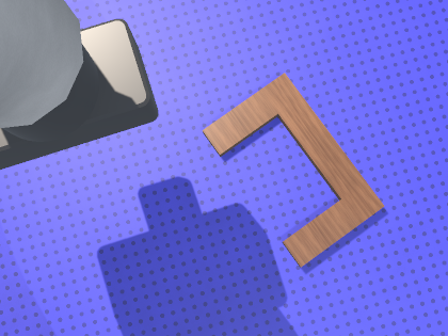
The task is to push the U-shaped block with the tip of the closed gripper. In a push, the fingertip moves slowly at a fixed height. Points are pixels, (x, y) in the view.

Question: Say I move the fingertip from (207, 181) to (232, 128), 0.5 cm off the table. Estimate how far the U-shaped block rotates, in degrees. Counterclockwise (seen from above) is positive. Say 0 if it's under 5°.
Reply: -15
